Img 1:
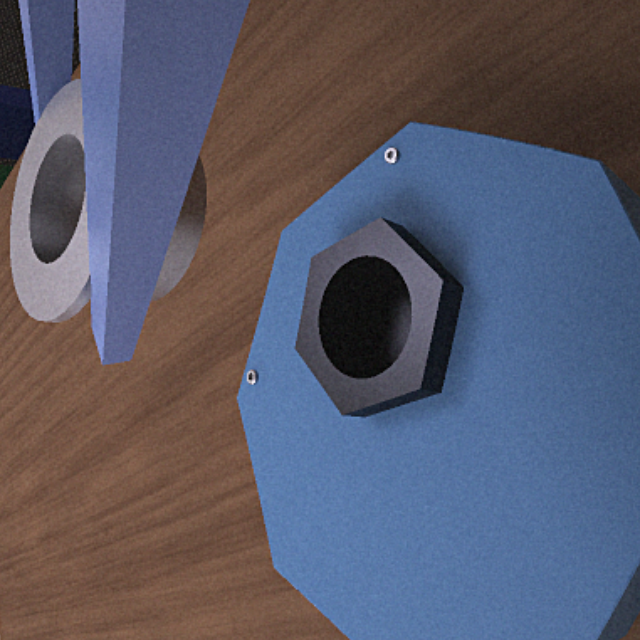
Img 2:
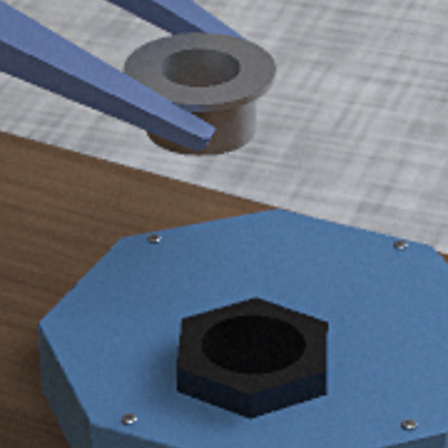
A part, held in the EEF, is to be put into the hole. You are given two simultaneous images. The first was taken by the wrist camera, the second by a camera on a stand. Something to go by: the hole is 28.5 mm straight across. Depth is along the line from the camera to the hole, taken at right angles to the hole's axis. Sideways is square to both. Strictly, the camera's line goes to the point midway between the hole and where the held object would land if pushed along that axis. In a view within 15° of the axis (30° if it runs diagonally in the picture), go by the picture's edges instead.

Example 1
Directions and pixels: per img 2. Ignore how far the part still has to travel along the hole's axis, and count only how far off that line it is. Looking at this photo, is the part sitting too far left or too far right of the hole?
It's sitting too far left.

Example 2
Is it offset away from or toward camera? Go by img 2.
Away

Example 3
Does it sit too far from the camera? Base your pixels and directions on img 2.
Yes.

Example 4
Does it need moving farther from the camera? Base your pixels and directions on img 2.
No.
